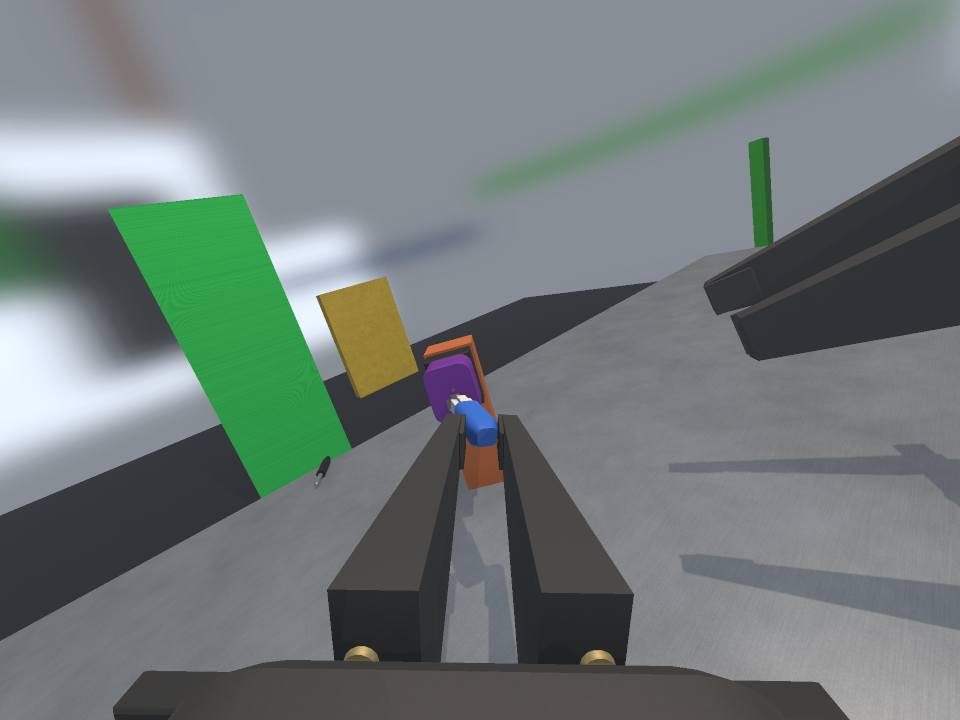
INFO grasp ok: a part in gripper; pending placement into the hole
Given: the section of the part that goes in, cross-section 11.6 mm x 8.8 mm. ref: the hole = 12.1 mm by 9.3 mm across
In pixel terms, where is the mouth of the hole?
(457, 402)
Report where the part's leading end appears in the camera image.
(460, 404)
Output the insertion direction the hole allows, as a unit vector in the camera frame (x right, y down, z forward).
[-0.01, -0.28, 0.96]
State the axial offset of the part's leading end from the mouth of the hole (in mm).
2
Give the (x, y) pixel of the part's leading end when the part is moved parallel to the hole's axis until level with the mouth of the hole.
(460, 402)
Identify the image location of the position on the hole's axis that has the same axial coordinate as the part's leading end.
(457, 404)
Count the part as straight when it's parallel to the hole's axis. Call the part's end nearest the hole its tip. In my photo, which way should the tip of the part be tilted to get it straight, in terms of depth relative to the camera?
Toward the camera
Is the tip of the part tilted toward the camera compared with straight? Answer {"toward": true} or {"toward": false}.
{"toward": false}
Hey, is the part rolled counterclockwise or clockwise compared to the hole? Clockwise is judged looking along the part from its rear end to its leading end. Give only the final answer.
Clockwise
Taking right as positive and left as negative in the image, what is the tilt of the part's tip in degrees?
-16°
